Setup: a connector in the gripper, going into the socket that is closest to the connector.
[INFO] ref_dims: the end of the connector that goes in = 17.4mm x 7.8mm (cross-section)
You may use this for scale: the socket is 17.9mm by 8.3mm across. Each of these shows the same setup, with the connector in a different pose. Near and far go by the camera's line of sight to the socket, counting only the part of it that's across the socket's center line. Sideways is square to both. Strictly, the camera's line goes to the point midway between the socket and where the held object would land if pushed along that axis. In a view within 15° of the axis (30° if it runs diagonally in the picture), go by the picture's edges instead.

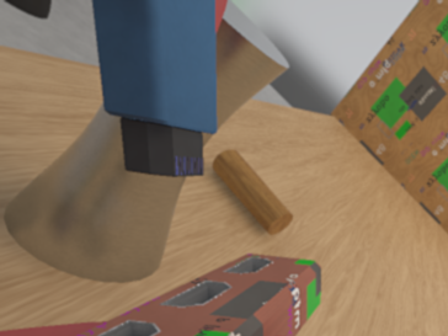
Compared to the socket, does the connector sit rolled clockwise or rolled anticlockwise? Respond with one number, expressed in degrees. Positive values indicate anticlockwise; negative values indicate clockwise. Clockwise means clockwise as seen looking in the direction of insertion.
6
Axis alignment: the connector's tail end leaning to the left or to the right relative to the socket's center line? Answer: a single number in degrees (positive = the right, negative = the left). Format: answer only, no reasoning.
4
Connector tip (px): (171, 173)

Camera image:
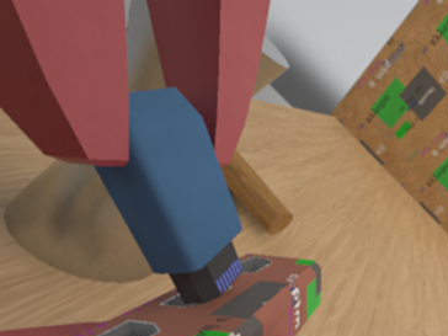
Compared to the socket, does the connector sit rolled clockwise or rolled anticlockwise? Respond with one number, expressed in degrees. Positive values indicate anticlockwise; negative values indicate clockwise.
0
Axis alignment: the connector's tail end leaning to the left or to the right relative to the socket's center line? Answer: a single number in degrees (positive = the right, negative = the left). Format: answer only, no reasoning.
-16
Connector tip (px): (218, 283)

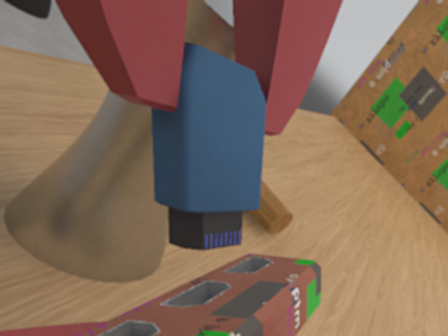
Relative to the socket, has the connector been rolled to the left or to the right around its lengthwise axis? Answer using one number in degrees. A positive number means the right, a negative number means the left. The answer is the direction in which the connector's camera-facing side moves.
-17
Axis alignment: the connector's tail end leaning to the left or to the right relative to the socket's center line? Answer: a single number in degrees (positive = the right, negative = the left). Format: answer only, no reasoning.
6
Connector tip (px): (211, 243)

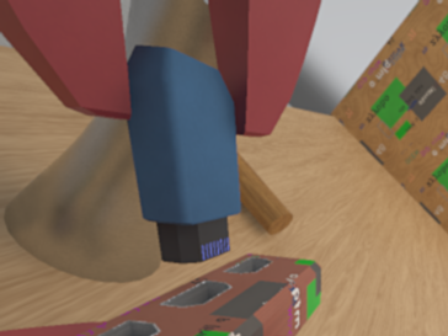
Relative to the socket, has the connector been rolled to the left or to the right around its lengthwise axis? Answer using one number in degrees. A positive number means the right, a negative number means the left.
-1
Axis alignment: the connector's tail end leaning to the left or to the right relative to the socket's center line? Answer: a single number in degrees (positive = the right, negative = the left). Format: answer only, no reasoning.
0
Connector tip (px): (202, 255)

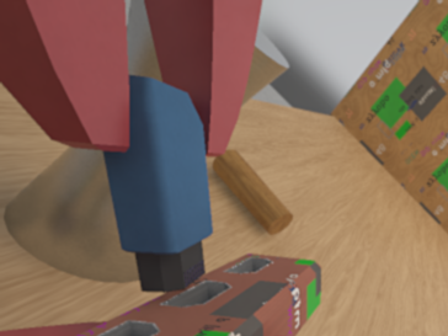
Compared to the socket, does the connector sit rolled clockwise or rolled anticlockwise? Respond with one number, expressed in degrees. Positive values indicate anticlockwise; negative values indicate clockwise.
11
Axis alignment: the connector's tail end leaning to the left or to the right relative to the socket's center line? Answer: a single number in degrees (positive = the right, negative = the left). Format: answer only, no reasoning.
0
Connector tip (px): (178, 280)

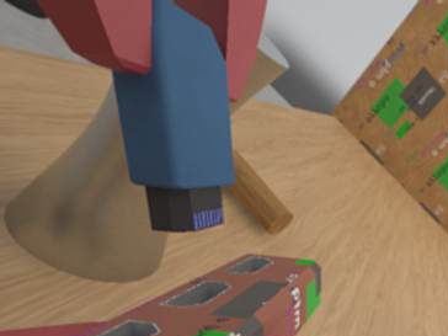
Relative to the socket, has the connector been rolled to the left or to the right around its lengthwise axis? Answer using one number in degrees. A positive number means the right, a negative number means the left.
0
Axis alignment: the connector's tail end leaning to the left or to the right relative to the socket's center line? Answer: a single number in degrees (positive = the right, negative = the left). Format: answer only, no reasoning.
0
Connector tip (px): (194, 226)

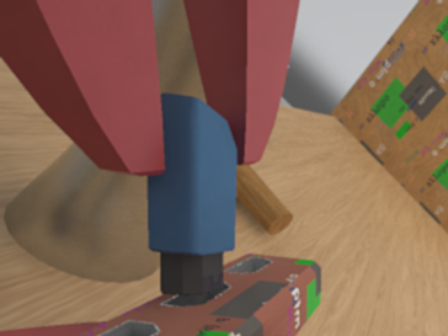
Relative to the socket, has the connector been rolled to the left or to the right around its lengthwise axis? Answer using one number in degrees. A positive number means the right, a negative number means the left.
9
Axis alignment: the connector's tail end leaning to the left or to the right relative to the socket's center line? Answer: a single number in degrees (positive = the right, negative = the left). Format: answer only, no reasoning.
6
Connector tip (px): (197, 289)
